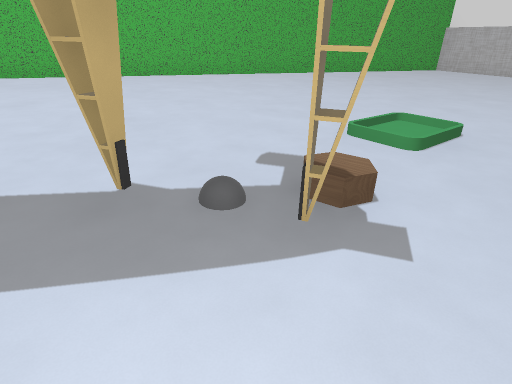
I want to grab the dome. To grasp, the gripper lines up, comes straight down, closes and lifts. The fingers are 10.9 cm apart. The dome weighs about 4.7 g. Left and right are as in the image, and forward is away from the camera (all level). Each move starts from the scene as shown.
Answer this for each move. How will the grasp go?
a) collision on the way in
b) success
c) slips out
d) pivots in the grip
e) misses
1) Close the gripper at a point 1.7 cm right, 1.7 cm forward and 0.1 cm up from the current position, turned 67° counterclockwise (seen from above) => c
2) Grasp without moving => e
